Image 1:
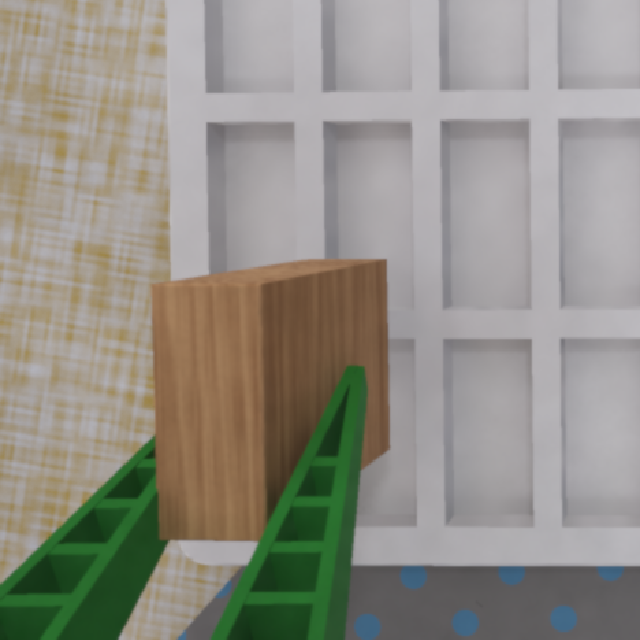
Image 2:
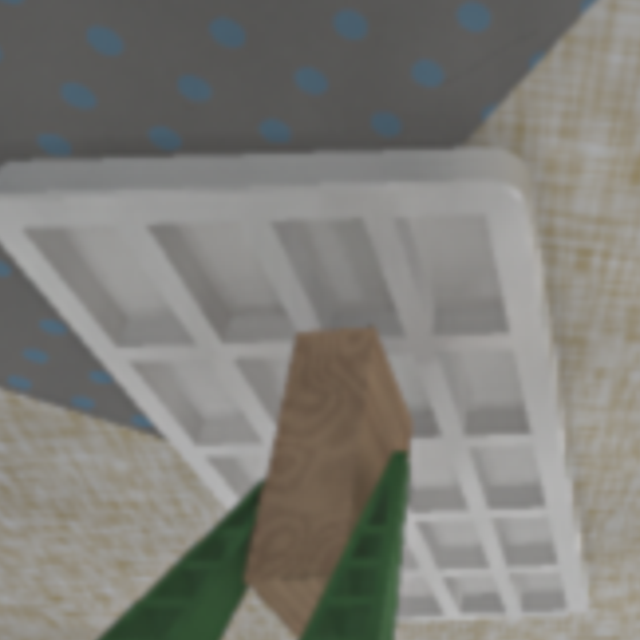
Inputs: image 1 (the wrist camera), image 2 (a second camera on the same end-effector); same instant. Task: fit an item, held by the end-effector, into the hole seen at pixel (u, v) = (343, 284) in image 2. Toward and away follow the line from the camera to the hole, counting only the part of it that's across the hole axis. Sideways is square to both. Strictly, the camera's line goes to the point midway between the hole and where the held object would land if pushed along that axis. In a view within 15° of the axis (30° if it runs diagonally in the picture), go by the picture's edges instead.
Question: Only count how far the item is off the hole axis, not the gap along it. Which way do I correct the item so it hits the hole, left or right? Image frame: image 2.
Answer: left
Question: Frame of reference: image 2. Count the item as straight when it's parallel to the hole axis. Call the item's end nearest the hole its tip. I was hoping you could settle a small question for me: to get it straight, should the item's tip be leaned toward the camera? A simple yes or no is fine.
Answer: Yes
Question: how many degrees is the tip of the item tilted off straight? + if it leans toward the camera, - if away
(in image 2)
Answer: -2°
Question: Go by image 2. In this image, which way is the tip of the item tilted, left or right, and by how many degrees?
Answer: Left, 2 degrees
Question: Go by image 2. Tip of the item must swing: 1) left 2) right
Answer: 2
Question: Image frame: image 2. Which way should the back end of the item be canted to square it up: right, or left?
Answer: It should be canted left.
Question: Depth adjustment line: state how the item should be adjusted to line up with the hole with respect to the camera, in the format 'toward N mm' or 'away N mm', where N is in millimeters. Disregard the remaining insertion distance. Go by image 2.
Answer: toward 14.6 mm
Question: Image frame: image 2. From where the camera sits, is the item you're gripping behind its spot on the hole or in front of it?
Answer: Behind
